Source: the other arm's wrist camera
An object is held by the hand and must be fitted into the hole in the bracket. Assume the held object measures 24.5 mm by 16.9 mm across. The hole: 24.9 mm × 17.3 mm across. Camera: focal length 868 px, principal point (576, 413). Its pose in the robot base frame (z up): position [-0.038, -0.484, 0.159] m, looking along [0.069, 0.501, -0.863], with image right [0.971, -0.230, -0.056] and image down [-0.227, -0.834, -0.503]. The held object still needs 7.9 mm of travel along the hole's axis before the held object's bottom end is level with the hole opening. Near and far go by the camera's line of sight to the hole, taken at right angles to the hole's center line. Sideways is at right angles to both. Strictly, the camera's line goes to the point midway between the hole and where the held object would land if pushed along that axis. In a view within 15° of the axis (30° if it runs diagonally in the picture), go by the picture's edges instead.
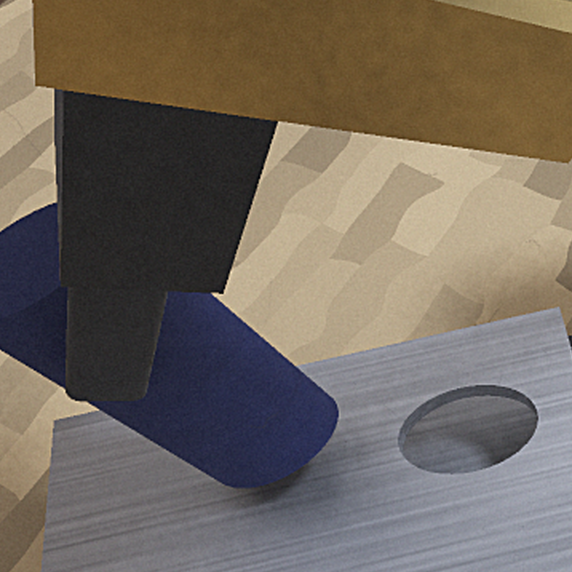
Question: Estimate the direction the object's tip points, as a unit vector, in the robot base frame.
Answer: [0.27, -0.05, -0.96]
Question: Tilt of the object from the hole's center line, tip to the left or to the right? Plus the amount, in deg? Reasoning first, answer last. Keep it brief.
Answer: Tip at (273, 437)
30 mm back along its center line: (140, 341)
If it were straight, that would be at (195, 332)
The difference has a component of 56.0 px to the left
At about 7.75 px/mm, that's 56.0 / 7.75 = 7.2 mm
Its tail end leans asin(7.2 / 30) = 14° that way, so its tip points to the right
Answer: Right, 14°
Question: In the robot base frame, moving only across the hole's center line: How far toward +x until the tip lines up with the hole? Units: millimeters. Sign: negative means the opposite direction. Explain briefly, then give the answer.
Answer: Move to the right ≈ 29.3 mm, along [0.96, 0.29, 0.00]
Move further from the camera ≈ -11.0 mm, along [-0.29, 0.96, 0.00]
x: 29.3 × 0.96 + -11.0 × -0.29 = 31.3 mm
Answer: 31.3
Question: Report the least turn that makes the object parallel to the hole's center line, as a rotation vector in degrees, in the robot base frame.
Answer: [3, 15, 0]
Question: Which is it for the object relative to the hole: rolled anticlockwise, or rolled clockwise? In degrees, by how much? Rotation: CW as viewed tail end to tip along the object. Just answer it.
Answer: 0°
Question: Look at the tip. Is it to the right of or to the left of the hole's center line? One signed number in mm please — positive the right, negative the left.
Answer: -29.3
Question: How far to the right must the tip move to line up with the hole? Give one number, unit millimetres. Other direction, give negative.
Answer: 29.3
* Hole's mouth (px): (468, 428)
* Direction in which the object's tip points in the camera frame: [0.32, 0.46, 0.82]
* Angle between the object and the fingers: 48°
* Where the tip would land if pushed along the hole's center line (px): (289, 459)
